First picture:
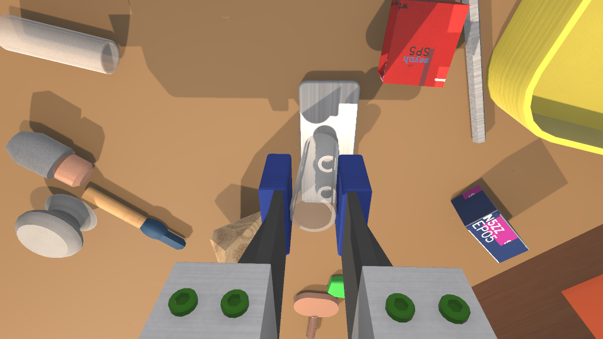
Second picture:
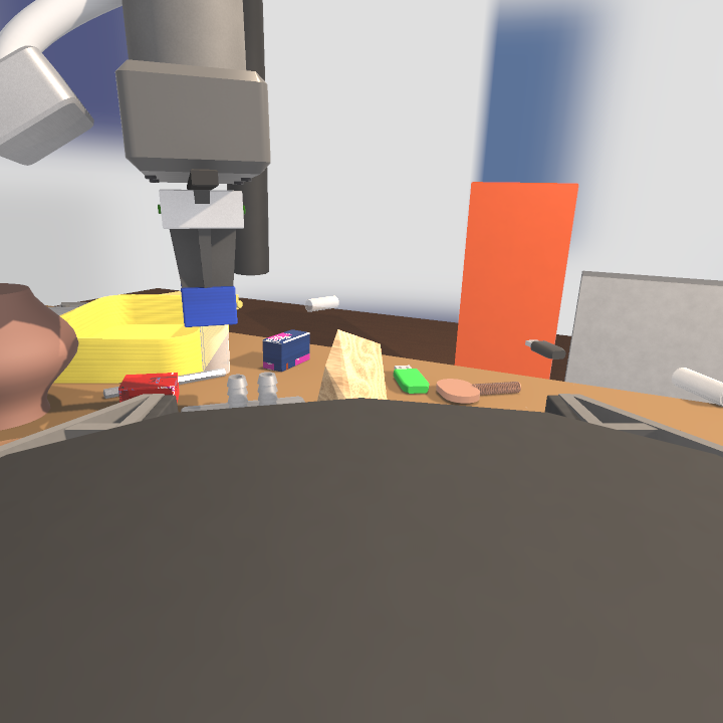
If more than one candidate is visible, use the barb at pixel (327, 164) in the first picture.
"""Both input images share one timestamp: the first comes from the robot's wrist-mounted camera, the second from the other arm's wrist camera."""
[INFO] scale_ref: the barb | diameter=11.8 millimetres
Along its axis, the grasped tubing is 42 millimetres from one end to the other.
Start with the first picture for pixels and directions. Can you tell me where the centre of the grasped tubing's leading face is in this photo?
(321, 148)
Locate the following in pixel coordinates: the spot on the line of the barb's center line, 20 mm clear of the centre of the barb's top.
(329, 190)
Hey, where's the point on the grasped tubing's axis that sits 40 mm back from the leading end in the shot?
(312, 209)
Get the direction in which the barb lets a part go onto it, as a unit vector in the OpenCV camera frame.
[0.05, -0.55, 0.83]
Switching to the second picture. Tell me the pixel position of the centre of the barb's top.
(236, 376)
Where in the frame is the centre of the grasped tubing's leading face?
(216, 371)
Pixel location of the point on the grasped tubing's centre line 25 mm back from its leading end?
(214, 328)
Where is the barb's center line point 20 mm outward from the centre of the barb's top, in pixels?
(235, 343)
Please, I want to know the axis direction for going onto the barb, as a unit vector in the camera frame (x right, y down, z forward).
[-0.03, 0.96, 0.29]
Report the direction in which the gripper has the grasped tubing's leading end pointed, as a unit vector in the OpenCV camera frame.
[-0.05, 0.93, 0.36]
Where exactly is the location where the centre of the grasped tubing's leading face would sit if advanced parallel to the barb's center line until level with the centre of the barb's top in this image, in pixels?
(217, 380)
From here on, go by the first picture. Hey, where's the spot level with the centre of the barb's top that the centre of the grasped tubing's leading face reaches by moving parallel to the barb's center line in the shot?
(321, 142)
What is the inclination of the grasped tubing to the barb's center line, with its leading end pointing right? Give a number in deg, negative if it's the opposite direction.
4
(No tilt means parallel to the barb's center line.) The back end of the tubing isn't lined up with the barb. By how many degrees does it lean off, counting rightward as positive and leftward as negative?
-4°
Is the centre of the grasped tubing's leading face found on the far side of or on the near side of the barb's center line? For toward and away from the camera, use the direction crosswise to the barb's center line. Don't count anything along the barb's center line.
Near side
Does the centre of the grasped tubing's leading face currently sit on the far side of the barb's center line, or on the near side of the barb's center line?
Near side
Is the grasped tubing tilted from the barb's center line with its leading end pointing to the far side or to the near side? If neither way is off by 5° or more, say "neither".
neither
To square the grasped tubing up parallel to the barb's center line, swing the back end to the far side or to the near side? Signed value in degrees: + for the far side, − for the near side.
1
